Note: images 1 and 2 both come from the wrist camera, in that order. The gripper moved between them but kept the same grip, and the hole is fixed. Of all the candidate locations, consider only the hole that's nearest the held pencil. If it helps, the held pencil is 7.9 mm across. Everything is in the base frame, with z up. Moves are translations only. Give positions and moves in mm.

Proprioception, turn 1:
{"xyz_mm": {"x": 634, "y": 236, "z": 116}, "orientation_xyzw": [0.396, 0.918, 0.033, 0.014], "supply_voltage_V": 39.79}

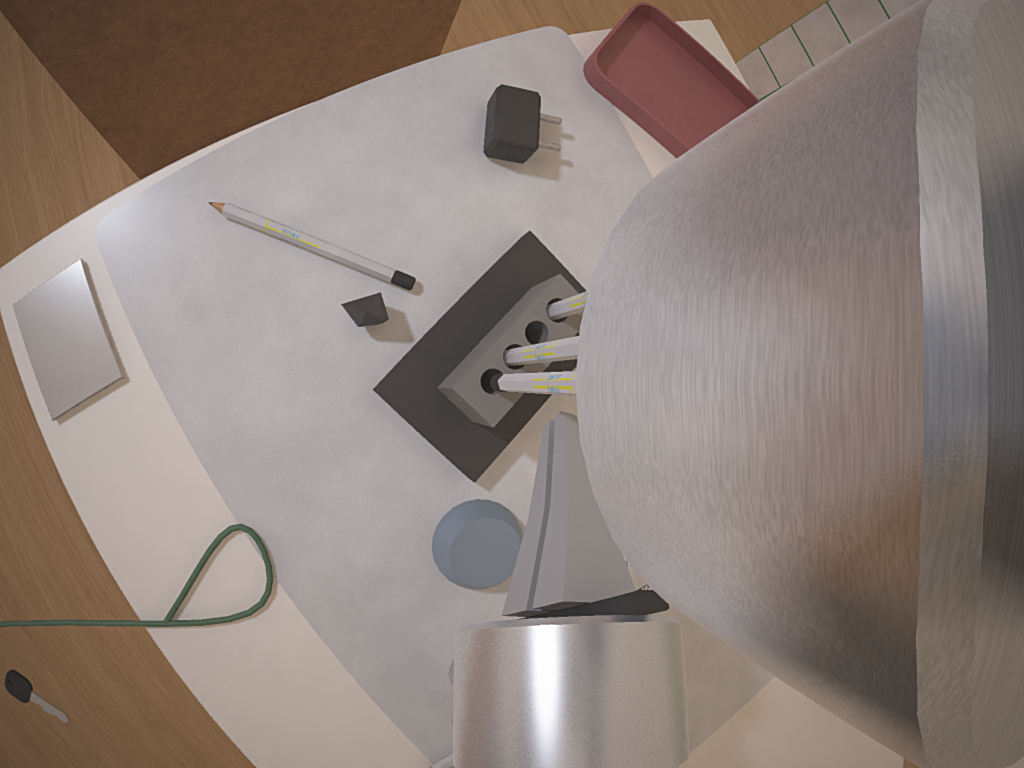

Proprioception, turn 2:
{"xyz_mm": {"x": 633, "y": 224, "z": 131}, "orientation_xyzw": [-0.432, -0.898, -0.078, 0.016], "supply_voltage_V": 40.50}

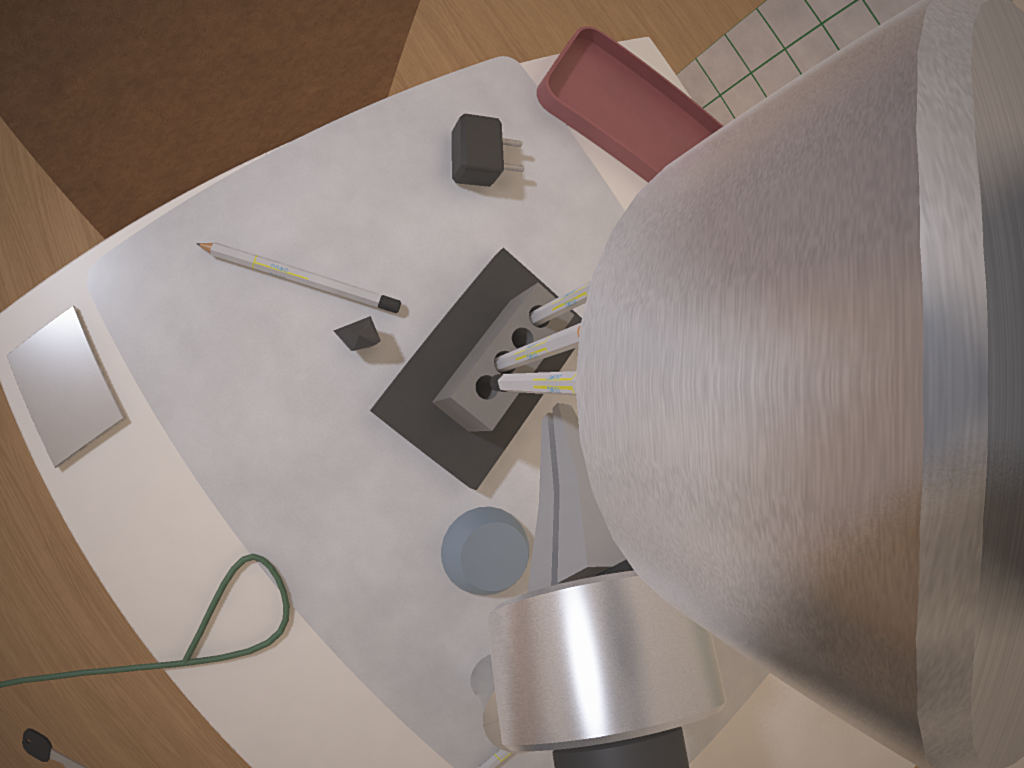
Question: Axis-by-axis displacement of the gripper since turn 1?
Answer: {"x": -1, "y": -12, "z": 15}
